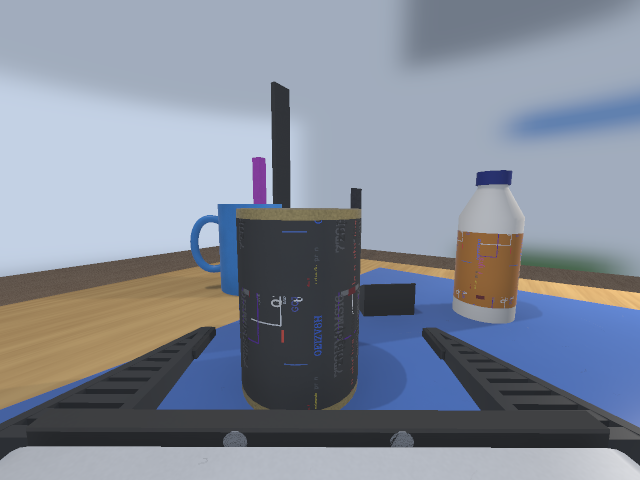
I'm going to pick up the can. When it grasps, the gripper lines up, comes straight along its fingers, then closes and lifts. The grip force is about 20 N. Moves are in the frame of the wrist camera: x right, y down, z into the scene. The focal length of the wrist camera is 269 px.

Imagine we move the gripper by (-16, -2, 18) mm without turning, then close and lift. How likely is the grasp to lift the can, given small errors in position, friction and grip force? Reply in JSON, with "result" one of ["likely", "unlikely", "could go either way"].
{"result": "unlikely"}
